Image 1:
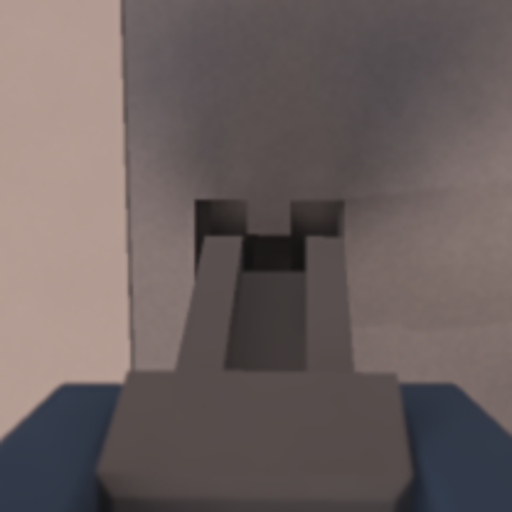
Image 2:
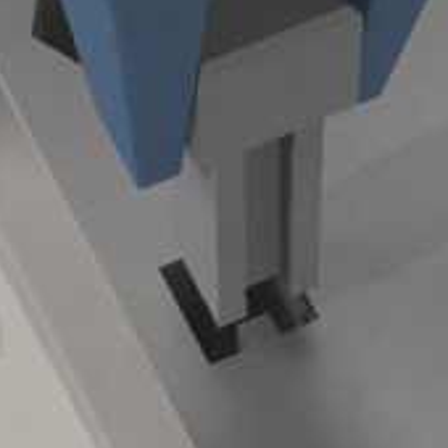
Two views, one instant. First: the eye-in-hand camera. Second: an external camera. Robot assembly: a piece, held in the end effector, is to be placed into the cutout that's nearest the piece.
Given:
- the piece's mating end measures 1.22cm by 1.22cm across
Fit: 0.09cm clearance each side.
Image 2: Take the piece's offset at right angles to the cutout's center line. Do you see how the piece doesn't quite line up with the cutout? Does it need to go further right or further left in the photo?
It needs to go further left.
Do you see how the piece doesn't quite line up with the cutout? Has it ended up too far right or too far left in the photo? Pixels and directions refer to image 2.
It's ended up too far right.
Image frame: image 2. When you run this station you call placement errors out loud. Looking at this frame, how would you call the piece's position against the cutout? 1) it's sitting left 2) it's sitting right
2
